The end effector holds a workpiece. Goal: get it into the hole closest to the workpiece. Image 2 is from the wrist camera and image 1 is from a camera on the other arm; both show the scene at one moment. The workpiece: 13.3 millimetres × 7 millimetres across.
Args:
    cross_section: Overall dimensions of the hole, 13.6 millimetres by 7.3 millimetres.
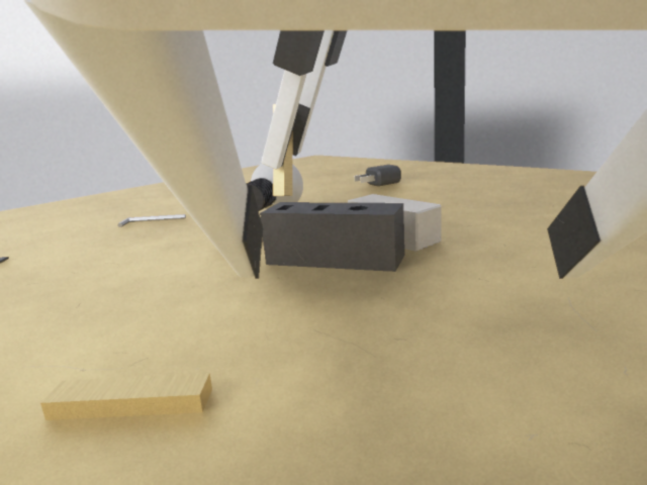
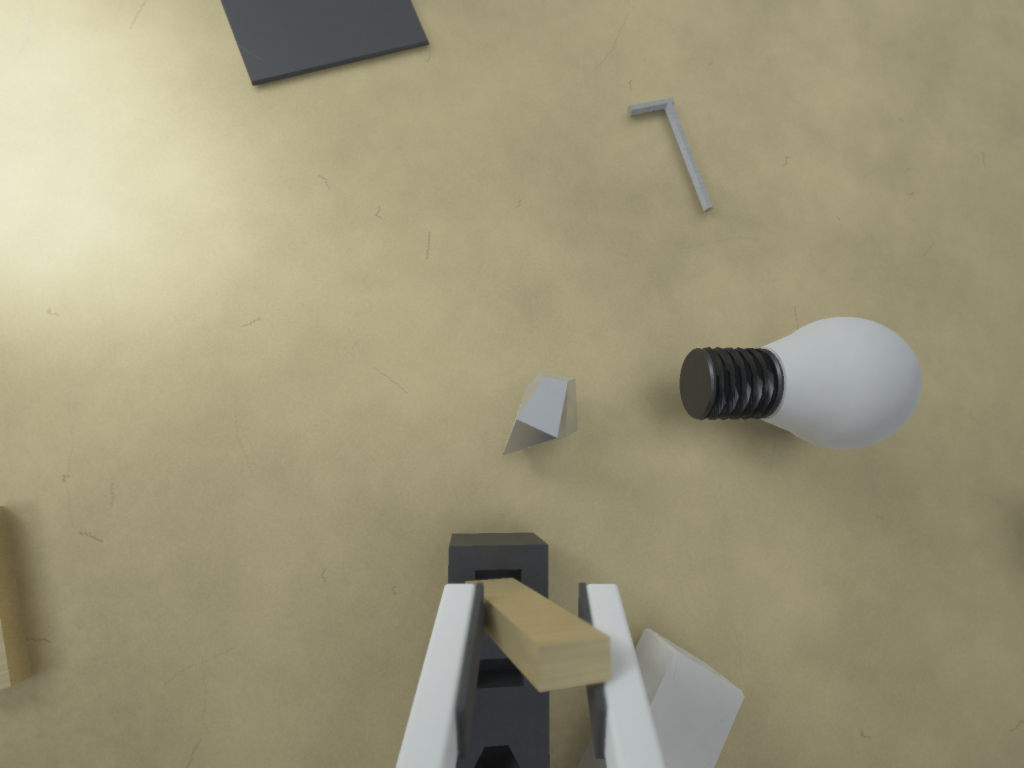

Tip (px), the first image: (283, 195)
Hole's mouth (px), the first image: (285, 207)
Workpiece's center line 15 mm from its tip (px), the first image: (283, 171)
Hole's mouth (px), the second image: (498, 582)
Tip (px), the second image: (489, 593)
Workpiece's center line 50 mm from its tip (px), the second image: (565, 654)
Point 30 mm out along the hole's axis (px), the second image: (506, 609)
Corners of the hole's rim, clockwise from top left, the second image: (475, 570), (521, 569), (521, 595), (474, 596)
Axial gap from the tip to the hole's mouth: 0.0082 m
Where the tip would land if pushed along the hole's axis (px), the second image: (488, 586)
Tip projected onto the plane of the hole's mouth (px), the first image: (284, 208)
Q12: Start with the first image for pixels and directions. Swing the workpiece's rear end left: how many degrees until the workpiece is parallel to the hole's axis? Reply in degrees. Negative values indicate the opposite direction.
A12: 6
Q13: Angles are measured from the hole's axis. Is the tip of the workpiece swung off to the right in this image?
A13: No.
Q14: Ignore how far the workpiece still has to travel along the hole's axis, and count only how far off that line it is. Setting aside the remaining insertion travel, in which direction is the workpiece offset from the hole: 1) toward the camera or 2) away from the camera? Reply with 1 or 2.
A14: 1
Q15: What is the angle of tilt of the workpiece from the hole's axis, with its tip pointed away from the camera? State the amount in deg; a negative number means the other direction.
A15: -12
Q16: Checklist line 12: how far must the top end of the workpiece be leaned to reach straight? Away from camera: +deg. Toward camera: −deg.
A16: -12°
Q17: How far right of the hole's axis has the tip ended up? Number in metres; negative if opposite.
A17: -0.0004
